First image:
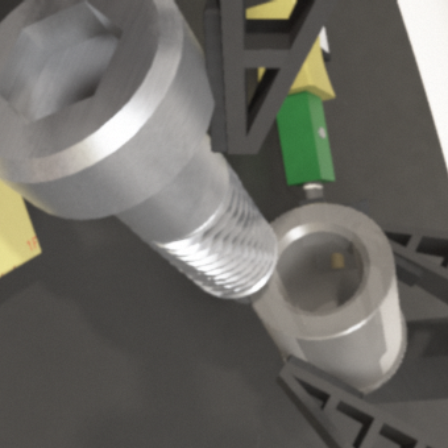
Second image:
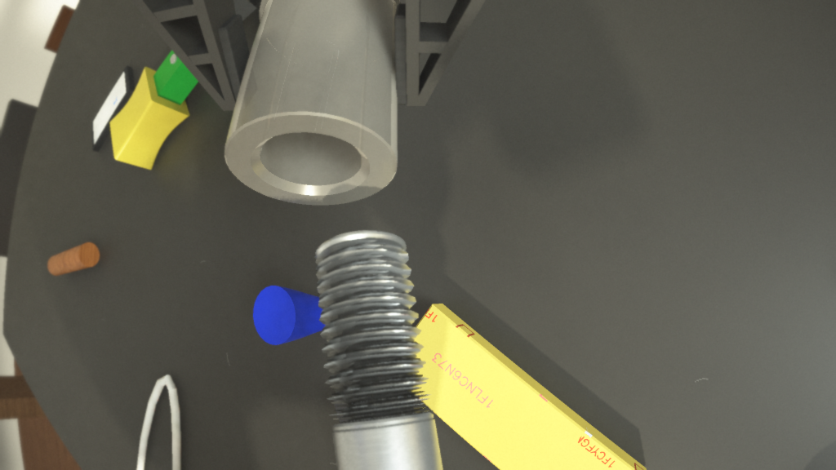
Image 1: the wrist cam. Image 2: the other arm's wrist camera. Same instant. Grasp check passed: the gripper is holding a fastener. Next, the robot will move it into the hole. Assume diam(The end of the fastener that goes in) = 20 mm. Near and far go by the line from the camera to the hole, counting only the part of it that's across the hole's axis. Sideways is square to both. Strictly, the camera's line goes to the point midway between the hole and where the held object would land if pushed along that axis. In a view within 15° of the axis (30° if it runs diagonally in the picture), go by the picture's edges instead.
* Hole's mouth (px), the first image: (317, 267)
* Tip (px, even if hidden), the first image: (234, 256)
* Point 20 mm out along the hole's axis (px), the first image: (302, 224)
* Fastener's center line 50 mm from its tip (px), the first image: (139, 150)
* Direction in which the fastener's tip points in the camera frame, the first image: [0.24, 0.15, 0.96]
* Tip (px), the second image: (360, 249)
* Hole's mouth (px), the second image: (309, 167)
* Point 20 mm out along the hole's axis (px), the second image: (301, 264)
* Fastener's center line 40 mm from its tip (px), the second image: (386, 443)
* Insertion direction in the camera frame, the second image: [-0.03, -0.93, 0.37]
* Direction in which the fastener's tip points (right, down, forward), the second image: [-0.15, -0.90, 0.41]
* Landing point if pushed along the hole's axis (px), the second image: (362, 197)
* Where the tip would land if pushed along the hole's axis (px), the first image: (248, 280)
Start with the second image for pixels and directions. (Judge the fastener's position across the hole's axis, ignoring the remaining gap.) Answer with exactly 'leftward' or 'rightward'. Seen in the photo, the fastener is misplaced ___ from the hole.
rightward
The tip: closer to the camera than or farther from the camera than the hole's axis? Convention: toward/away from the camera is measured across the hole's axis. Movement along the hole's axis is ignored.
Farther
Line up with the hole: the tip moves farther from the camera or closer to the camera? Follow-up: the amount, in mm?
Closer, 11.4 mm
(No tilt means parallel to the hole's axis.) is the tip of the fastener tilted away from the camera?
yes
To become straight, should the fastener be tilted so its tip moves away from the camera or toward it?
It should be tilted so its tip moves toward the camera.
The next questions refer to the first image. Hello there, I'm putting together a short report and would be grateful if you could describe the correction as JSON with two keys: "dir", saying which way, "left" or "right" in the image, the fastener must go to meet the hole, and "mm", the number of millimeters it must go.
{"dir": "right", "mm": 15.5}
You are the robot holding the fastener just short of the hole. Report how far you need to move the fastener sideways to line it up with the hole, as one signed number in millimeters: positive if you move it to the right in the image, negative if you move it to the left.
+15.5 mm
